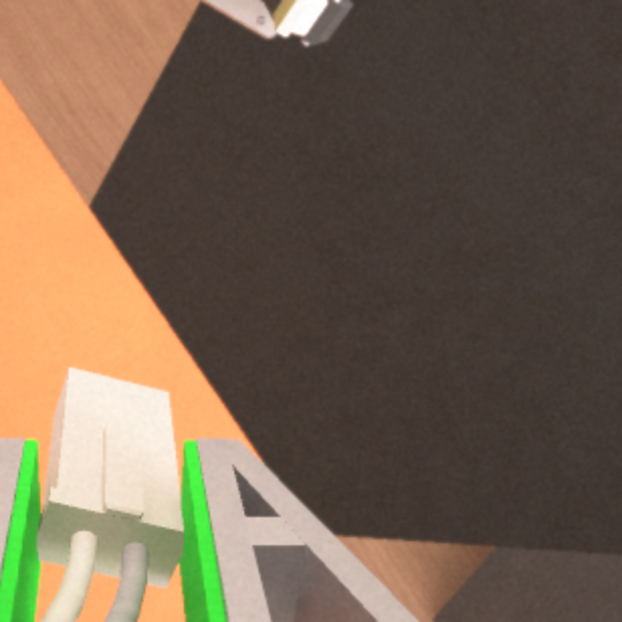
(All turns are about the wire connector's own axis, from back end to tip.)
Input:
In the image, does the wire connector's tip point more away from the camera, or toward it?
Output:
away
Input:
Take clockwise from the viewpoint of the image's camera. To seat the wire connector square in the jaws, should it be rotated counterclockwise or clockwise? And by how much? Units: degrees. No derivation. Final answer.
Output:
17° counterclockwise
